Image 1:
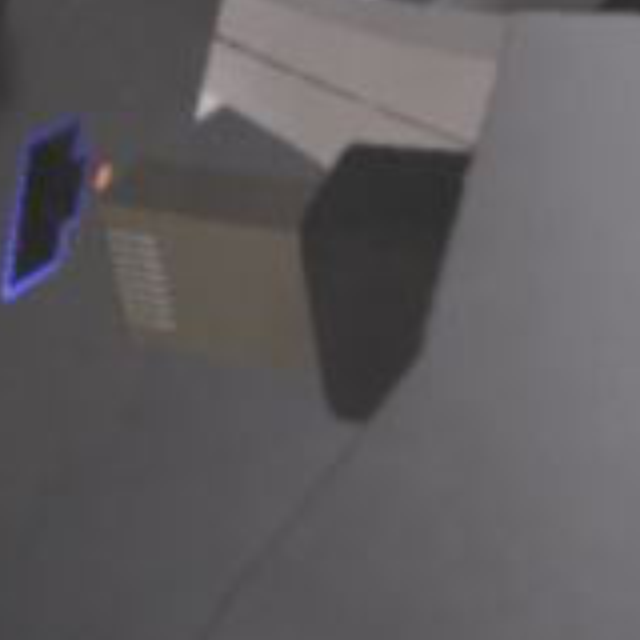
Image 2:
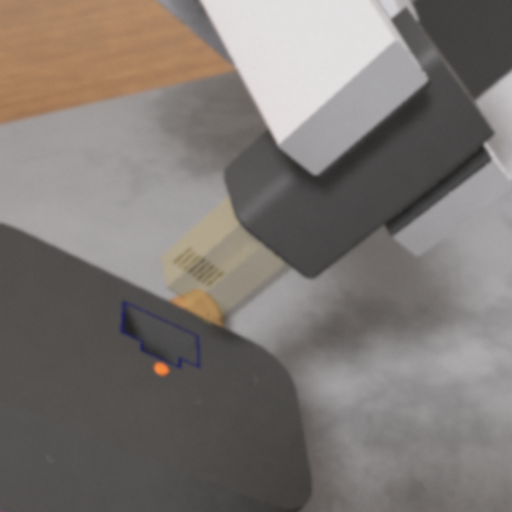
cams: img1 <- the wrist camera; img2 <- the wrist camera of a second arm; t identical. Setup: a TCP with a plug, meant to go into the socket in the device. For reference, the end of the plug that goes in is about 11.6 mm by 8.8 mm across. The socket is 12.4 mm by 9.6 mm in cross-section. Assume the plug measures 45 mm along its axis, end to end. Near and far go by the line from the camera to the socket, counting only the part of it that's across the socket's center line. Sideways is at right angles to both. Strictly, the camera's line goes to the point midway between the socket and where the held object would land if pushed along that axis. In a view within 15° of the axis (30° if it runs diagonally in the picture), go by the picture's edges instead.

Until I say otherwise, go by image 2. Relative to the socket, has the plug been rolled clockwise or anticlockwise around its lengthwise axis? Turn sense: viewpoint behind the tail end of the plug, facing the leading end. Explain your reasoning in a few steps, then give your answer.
Across its leading end, its midline runs from (162, 272) to (217, 309)
Matched to the socket, that would run from (162, 267) to (218, 314)
So it's rolled about 12° anticlockwise
Answer: Anticlockwise
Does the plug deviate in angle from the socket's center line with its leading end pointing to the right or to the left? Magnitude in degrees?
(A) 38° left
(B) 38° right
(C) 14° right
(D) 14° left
D
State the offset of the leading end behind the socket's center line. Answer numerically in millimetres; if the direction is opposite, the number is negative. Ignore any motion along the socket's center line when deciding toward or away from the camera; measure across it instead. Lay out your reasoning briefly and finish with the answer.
Image 2: leading end at (191, 291), socket at (161, 334)
Image 1: leading end at (130, 249), socket at (43, 205)
Let g be the gap along the axis, d the offset away from image 2's camera, and s the offset to the right in image 2
s ≈ 0.2 mm
In image 2 it looks 7.7 mm out along the axis: 0.86 g + 0.52 d = 7.7
In image 1 it looks 6.6 mm out along the axis: 0.92 g - 0.39 d - 0.08 s = 6.6
Solving: g = 7.9 mm, d = 1.7 mm
Answer: 1.7
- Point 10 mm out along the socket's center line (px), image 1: (164, 262)
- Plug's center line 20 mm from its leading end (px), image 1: (411, 289)
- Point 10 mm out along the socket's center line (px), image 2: (194, 284)
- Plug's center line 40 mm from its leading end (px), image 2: (415, 102)
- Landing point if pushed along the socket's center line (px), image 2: (165, 330)
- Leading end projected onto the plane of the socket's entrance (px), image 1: (33, 203)
